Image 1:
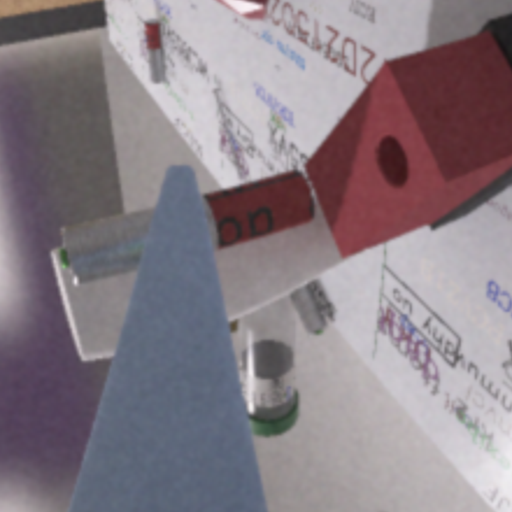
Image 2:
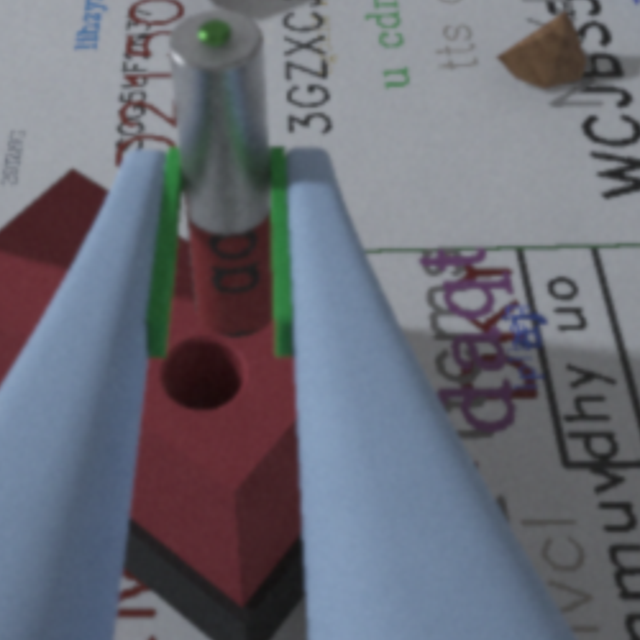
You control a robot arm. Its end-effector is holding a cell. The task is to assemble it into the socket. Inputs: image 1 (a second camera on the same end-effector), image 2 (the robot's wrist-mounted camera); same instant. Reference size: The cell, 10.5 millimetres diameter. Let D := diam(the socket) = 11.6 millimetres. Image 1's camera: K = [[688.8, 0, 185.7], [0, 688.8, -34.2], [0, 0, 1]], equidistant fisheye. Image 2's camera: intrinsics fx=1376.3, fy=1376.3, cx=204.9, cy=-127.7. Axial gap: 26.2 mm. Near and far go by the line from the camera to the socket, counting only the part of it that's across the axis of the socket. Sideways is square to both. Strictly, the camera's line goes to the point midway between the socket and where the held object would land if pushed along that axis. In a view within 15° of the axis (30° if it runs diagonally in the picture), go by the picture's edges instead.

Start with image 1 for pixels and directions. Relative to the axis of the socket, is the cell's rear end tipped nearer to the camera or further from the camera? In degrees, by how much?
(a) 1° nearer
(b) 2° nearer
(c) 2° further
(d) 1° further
c
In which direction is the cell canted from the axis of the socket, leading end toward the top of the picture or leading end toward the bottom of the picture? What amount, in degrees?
1° down
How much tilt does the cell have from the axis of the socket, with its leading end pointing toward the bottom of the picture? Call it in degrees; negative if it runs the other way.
1
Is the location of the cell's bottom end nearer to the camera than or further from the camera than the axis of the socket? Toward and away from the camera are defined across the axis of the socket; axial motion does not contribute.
Nearer
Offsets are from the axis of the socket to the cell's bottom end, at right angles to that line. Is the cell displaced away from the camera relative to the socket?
No
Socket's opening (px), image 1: (391, 160)
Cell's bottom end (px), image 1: (303, 195)
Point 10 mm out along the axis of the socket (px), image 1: (352, 174)
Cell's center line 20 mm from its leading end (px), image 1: (201, 224)
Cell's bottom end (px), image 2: (236, 305)
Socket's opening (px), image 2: (204, 372)
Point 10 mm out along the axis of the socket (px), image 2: (200, 328)
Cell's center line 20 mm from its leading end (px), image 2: (227, 193)
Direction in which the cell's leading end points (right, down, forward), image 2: [0.07, 0.84, 0.54]
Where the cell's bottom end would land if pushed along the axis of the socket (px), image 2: (243, 427)
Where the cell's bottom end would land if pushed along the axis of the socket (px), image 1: (417, 156)
